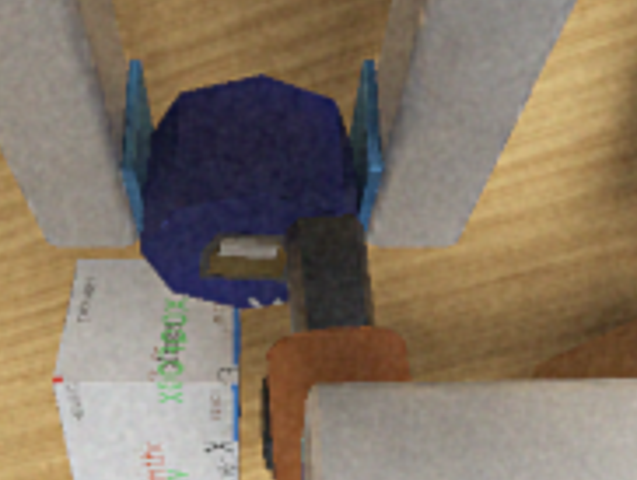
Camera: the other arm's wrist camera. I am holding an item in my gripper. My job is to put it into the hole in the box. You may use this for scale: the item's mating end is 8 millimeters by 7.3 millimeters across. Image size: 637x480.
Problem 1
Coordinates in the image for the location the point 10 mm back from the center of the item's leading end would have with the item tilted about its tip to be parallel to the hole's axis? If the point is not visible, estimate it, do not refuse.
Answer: [329, 317]

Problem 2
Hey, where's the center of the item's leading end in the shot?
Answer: [324, 229]

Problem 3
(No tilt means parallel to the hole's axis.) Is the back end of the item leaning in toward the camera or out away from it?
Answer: away

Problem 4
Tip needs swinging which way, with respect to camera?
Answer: Away from the camera.

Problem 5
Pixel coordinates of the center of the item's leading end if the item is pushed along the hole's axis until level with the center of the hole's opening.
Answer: [322, 206]

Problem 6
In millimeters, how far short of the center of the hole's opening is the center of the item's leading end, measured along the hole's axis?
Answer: 2.9 mm

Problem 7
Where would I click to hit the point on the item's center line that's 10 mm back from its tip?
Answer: [333, 324]

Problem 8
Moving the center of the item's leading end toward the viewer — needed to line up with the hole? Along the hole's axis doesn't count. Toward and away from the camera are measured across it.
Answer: No

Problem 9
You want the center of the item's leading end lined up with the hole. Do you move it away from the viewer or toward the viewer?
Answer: Away

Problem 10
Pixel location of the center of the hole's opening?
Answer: [248, 257]
